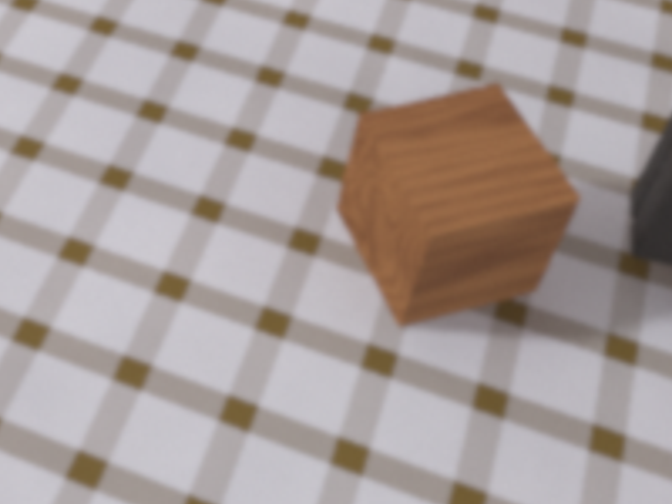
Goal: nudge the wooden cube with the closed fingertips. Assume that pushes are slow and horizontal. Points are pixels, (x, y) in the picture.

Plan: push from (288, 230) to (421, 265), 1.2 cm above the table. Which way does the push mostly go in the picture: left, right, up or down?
right

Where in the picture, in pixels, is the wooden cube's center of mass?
(449, 204)

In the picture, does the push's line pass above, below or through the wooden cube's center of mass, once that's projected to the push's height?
Below it

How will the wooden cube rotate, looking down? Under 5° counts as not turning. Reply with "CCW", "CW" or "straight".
CCW
